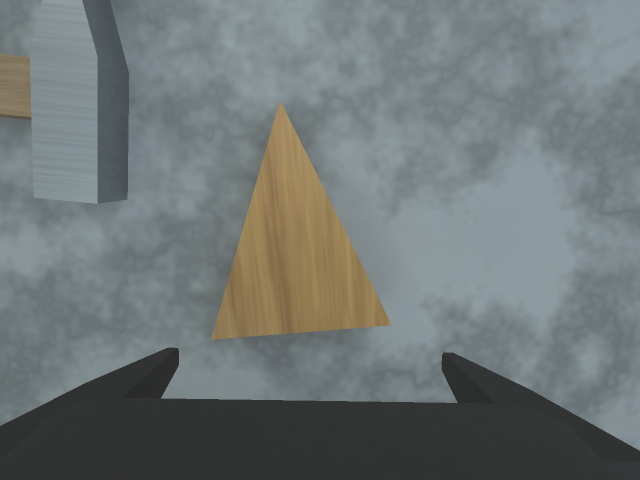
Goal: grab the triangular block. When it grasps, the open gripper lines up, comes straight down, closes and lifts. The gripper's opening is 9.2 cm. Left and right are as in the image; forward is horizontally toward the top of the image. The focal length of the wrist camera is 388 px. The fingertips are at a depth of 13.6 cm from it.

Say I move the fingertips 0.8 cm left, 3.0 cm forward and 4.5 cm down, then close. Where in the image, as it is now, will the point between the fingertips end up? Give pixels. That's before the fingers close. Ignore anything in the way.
[293, 249]

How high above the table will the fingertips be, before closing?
1.0 cm

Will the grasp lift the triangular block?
Yes

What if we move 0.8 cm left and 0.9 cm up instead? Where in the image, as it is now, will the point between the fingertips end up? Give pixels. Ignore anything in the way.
[286, 371]

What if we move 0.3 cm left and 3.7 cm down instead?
[304, 319]

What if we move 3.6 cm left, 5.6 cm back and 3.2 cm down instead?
[232, 439]

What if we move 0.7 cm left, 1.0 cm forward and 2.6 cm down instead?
[294, 306]

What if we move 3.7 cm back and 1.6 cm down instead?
[311, 424]

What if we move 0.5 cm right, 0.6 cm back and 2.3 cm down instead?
[323, 346]

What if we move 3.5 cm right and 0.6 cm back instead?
[410, 373]

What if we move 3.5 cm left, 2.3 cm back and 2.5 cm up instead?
[194, 470]
